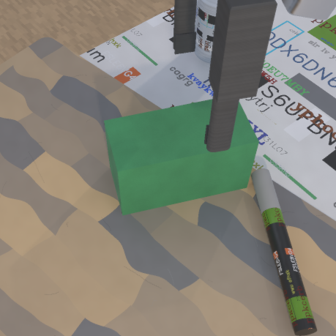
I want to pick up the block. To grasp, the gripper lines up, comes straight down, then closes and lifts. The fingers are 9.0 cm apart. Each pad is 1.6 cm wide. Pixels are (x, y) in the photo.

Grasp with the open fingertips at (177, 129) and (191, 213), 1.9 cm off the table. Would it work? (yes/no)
yes
